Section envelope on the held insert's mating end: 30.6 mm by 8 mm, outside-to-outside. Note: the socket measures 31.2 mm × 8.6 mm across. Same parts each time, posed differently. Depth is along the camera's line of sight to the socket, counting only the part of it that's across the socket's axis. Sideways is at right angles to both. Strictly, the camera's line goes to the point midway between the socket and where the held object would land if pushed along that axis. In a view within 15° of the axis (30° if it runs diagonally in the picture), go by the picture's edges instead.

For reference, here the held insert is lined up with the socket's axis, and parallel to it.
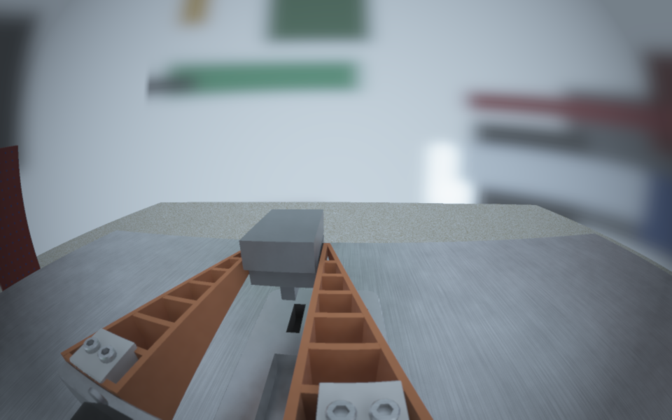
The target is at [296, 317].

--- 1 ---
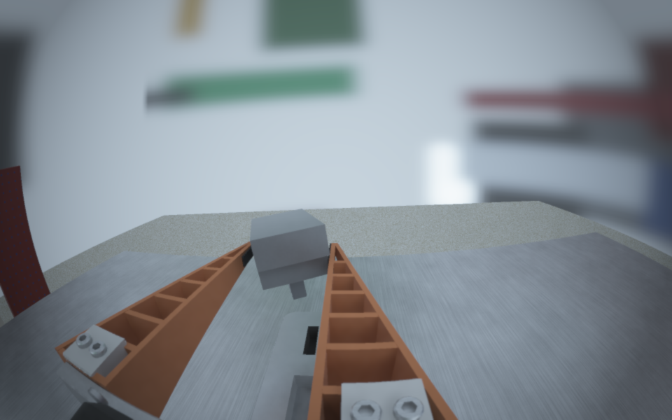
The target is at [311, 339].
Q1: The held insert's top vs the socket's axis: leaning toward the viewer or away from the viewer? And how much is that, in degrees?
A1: 4° away

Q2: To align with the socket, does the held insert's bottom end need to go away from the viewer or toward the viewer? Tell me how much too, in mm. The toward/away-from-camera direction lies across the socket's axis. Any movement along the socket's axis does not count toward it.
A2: 4.4 mm away

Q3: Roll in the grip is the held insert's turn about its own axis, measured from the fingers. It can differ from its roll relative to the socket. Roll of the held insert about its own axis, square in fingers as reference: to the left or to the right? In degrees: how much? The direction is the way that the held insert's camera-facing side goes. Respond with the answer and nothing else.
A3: 20° right

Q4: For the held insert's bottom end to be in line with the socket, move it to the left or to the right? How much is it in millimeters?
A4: 5.1 mm right

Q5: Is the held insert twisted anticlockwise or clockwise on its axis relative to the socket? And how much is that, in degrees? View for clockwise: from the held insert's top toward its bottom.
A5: 20° anticlockwise

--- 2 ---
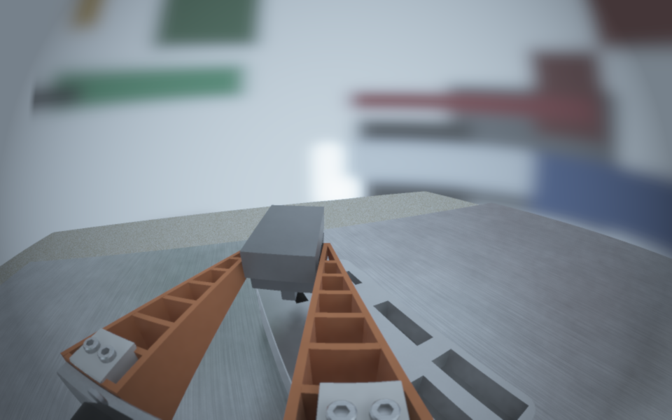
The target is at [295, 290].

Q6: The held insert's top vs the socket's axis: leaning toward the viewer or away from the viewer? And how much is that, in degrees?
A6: 9° toward

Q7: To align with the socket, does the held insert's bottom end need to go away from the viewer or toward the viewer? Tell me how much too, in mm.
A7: 14.5 mm away

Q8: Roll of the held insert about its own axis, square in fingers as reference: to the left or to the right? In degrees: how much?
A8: 0°

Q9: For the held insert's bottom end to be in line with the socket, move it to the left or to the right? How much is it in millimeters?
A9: 1.4 mm right

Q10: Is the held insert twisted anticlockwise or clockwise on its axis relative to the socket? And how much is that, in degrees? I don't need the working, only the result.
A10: 27° clockwise

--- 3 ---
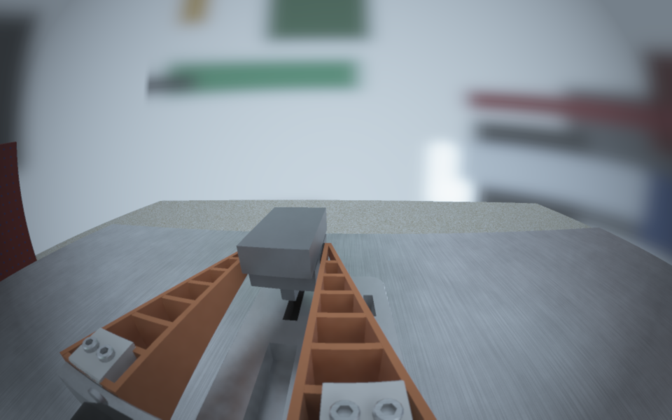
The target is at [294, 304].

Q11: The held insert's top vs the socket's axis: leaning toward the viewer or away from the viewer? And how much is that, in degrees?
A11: 4° toward

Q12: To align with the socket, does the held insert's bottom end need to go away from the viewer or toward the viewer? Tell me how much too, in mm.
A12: 9.3 mm toward

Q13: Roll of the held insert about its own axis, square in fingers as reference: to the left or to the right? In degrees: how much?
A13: 4° left

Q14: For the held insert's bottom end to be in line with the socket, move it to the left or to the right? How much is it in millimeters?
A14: 1.3 mm left

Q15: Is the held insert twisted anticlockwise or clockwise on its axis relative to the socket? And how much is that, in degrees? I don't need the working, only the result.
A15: 4° clockwise

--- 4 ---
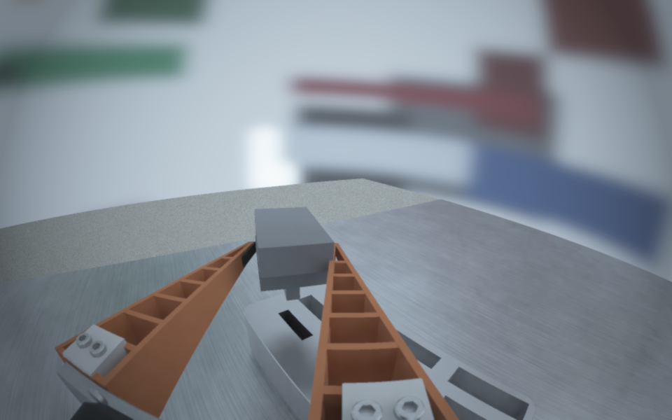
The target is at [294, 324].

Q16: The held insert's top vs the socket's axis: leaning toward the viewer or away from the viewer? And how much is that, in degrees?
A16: 0°

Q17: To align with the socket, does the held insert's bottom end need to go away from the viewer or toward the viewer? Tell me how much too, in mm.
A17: 5.1 mm toward

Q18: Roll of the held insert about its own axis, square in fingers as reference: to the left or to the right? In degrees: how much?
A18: 21° right

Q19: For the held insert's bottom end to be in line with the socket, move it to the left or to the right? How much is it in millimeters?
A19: 2.7 mm right

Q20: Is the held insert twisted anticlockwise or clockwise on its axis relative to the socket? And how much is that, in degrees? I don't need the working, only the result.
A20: 20° clockwise

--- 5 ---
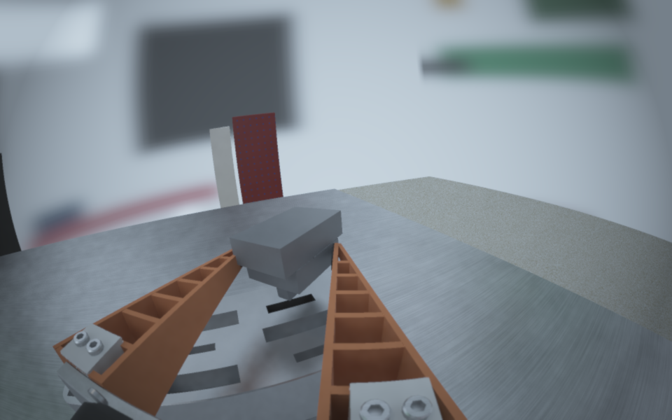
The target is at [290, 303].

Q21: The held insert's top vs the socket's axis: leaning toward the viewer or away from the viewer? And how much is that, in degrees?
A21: 0°

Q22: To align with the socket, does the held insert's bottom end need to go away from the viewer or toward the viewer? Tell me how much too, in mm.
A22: 1.9 mm toward

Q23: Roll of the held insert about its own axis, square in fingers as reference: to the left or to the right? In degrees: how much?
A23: 26° left

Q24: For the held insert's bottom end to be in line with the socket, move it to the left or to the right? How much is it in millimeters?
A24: 7.1 mm left

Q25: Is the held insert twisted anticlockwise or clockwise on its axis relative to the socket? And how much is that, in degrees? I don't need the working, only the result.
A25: 38° anticlockwise

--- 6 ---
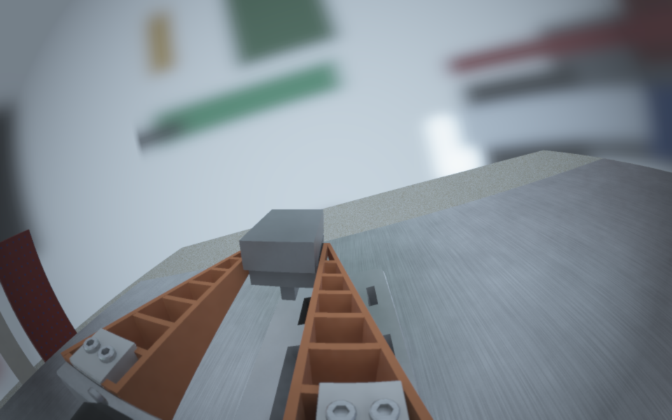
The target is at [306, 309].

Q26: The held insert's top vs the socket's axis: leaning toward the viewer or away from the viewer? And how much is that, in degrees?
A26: 6° toward

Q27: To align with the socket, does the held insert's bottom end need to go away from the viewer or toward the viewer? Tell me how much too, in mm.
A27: 6.3 mm away

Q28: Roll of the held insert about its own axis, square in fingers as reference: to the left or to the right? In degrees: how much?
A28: 0°

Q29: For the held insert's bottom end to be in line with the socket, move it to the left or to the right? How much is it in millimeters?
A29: 2.1 mm right

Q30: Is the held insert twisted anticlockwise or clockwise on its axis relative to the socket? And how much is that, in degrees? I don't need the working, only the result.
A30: 0°

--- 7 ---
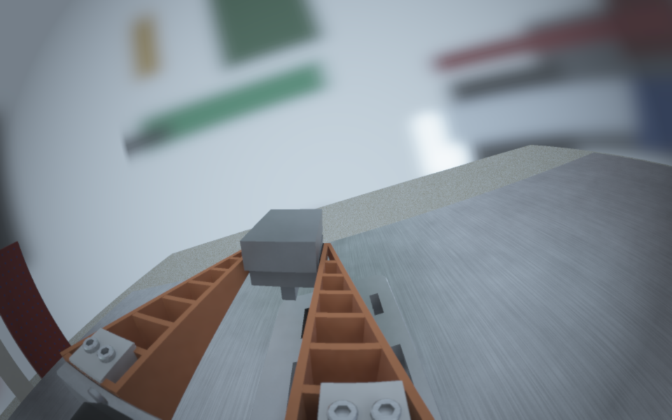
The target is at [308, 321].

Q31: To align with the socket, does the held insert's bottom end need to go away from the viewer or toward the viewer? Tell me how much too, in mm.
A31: 3.5 mm toward

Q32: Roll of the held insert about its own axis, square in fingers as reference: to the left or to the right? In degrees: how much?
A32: 2° right

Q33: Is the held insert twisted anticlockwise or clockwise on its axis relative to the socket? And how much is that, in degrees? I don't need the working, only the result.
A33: 1° clockwise
